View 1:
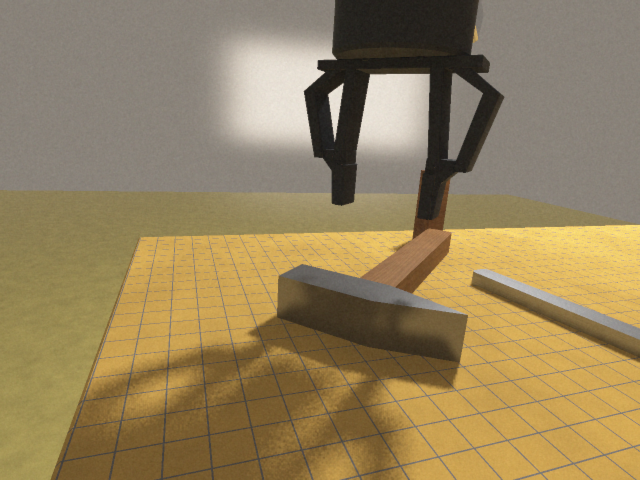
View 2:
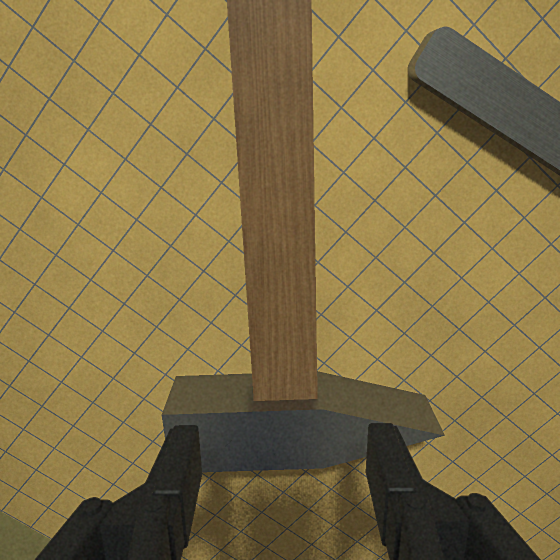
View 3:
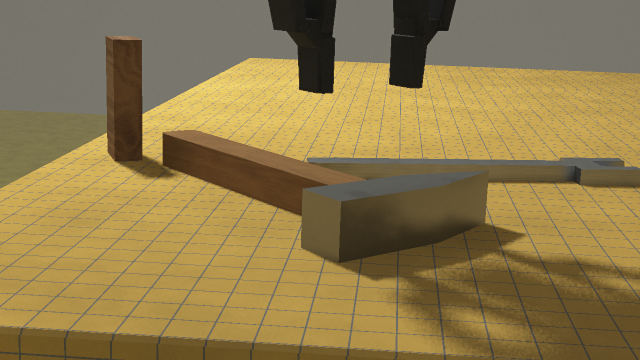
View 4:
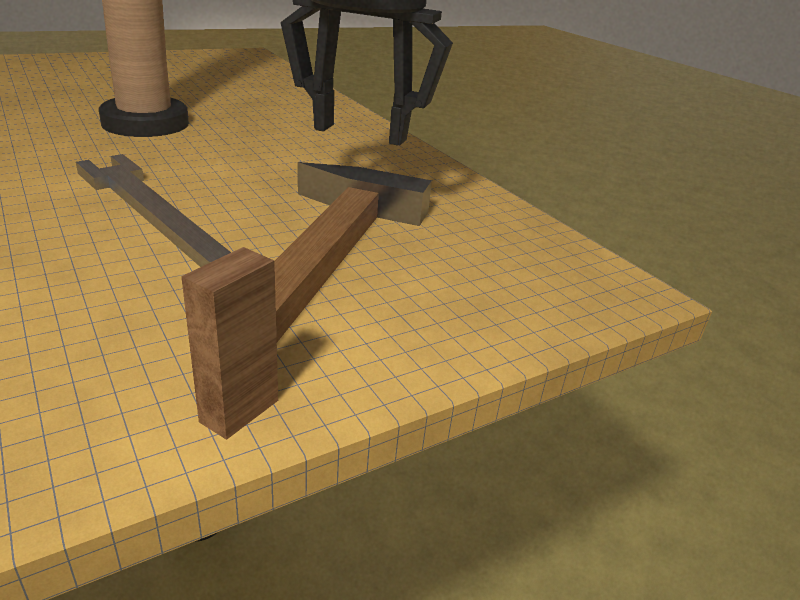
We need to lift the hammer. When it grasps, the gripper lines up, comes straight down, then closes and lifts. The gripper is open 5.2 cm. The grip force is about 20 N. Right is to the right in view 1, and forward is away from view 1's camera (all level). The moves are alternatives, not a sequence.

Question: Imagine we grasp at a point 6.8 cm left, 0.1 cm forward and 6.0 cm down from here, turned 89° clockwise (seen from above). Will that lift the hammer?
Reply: No.

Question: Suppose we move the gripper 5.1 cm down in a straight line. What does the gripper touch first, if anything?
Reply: Nothing

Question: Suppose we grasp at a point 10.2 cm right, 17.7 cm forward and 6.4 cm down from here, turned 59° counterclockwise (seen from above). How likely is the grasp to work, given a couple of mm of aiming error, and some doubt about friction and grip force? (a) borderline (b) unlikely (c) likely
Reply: b

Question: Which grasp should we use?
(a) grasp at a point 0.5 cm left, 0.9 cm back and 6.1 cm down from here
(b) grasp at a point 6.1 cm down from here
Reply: (b)

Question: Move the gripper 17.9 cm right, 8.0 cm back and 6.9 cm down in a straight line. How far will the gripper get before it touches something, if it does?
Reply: About 19.3 cm
